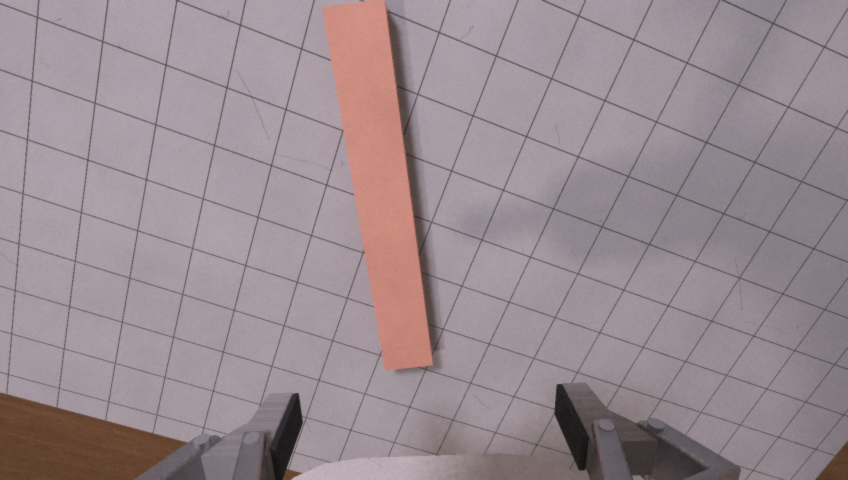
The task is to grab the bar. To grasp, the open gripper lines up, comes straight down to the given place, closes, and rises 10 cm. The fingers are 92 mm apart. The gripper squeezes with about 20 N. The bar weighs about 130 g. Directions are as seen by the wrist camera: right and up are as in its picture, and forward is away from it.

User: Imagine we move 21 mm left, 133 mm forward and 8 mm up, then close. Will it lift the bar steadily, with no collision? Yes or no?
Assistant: No

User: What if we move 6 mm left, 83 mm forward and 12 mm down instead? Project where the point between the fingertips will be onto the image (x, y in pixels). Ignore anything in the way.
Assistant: (415, 366)
